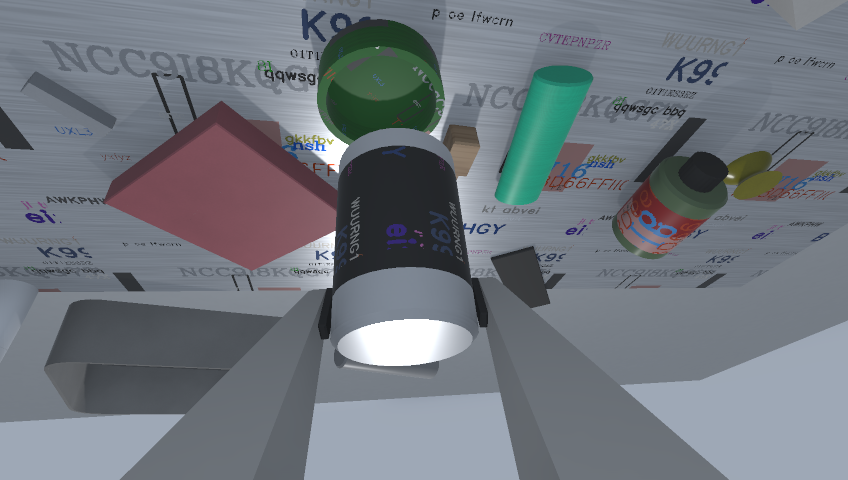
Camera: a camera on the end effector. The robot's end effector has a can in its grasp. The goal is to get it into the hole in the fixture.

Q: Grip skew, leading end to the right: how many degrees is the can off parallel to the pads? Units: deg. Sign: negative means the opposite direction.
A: 0
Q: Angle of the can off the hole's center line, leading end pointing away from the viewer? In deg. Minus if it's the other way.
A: -1
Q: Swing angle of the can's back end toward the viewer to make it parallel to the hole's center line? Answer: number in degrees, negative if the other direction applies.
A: 1
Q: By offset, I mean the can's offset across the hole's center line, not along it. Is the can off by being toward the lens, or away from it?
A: Toward the lens, 5.7 mm.
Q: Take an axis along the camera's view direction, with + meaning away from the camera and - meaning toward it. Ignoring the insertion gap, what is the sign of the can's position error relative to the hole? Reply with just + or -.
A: -
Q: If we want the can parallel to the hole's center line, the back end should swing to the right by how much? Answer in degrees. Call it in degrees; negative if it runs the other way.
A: 2
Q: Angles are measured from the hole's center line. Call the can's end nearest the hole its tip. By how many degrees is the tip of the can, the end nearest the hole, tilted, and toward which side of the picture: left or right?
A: 2° to the right
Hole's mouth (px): (382, 106)
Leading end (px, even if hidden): (396, 167)
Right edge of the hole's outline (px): (436, 103)
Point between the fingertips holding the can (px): (403, 288)
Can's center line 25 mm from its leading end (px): (399, 224)
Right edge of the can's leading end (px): (447, 165)
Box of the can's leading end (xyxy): [345, 128, 447, 200]
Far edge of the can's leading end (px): (398, 200)
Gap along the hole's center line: 41.9 mm
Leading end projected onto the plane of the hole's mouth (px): (390, 94)
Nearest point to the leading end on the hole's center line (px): (387, 179)
